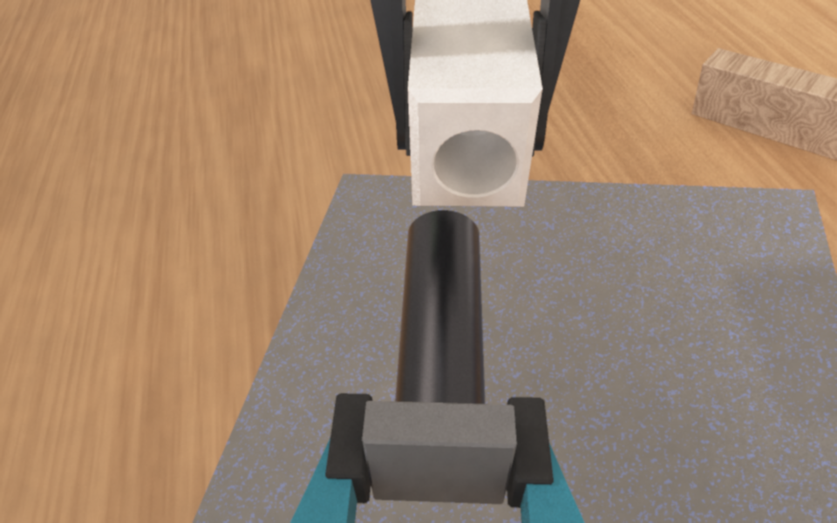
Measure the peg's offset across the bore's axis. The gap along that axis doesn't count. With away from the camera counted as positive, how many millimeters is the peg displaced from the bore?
5.7 mm
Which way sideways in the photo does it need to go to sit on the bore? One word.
right
